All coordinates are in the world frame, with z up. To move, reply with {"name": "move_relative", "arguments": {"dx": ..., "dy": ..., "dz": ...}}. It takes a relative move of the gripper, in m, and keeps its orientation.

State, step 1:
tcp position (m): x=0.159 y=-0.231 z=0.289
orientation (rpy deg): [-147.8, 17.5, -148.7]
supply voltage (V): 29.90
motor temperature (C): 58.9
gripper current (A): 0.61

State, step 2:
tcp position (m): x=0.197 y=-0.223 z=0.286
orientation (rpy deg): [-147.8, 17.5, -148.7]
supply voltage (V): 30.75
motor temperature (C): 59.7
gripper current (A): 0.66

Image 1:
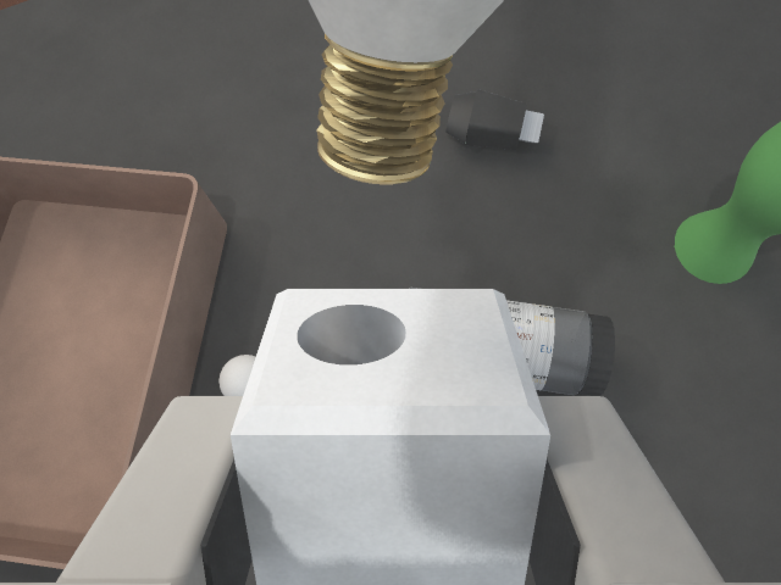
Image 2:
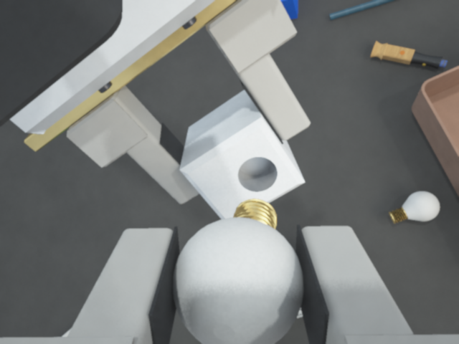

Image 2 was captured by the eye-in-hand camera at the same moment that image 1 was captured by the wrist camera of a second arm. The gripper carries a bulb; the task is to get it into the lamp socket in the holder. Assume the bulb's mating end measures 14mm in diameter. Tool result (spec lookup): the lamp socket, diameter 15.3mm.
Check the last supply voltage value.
30.75 V

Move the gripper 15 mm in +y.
{"name": "move_relative", "arguments": {"dx": 0.000, "dy": 0.015, "dz": 0.000}}
